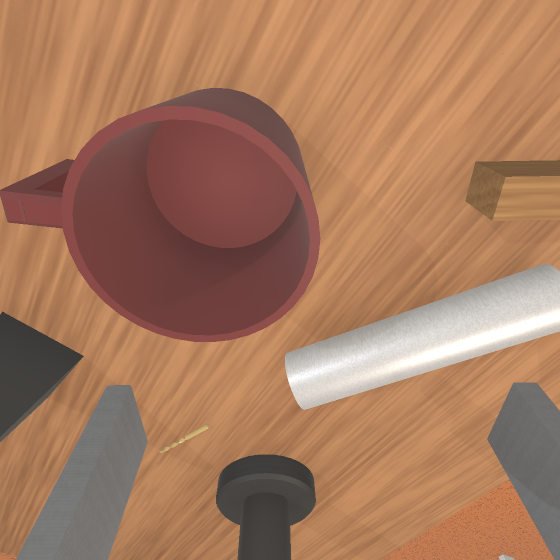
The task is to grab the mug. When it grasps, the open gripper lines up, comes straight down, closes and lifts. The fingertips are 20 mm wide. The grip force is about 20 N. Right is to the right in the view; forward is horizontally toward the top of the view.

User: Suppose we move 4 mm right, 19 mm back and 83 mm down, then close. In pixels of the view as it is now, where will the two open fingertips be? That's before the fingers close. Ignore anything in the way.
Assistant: [215, 289] and [399, 288]

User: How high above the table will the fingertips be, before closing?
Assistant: 53 mm

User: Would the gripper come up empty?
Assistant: Yes

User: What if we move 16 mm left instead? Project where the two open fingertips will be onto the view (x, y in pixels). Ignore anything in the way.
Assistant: [73, 411] and [429, 408]

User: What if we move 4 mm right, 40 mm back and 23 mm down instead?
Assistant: [198, 432] and [439, 430]
